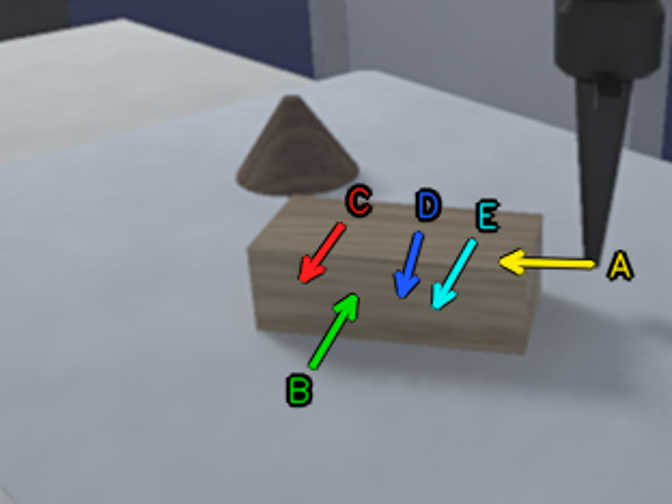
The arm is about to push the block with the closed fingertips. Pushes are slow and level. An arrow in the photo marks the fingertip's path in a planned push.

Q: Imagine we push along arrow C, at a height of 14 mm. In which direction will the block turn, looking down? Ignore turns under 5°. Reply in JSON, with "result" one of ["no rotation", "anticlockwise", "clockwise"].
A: {"result": "anticlockwise"}

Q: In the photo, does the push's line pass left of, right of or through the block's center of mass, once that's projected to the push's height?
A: Left of it

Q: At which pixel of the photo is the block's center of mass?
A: (402, 270)

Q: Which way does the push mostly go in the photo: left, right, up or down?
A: down

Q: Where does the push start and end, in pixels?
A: From (341, 226) to (304, 278)
